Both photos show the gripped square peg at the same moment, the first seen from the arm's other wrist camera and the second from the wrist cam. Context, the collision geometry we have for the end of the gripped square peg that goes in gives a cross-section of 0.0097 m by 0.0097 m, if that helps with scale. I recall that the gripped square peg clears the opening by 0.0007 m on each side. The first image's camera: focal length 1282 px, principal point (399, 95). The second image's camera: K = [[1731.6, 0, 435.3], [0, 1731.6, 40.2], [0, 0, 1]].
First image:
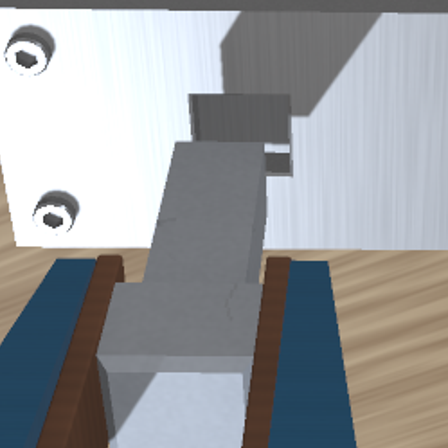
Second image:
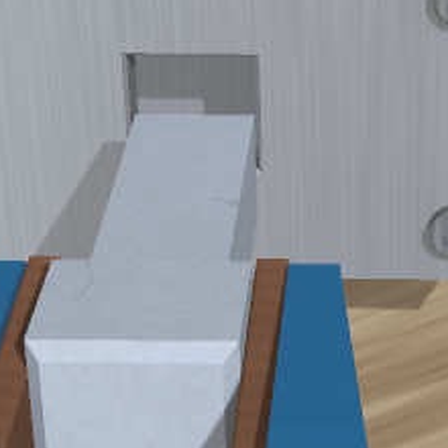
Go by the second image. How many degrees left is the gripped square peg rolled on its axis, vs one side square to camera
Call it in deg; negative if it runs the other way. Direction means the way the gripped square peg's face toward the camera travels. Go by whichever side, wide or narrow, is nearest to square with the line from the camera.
13
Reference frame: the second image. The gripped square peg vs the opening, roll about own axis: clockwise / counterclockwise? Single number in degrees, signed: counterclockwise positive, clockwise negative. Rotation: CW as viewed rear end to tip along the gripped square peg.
0
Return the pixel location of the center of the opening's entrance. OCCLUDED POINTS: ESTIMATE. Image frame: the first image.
(241, 136)
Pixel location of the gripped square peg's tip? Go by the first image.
(222, 177)
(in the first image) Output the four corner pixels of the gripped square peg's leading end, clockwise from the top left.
(175, 141), (264, 142), (267, 211), (181, 210)
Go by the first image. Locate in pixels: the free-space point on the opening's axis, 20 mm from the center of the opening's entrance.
(223, 246)
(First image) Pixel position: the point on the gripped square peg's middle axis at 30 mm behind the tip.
(187, 373)
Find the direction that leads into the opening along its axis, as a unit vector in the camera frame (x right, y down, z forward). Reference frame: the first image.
[-0.01, -0.55, 0.84]
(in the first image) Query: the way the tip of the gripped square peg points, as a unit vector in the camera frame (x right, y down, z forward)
[-0.01, -0.55, 0.84]
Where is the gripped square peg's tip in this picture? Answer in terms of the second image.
(197, 166)
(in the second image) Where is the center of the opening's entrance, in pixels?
(193, 114)
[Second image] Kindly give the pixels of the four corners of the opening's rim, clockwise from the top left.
(125, 57), (254, 58), (258, 170), (133, 169)
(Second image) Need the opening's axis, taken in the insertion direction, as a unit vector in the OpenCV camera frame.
[-0.01, -0.43, 0.91]
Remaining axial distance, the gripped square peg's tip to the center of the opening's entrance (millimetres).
8.5 mm
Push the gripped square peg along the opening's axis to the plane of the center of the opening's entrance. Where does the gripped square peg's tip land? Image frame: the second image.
(208, 118)
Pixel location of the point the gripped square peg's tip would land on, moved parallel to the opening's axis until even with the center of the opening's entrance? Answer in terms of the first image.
(230, 133)
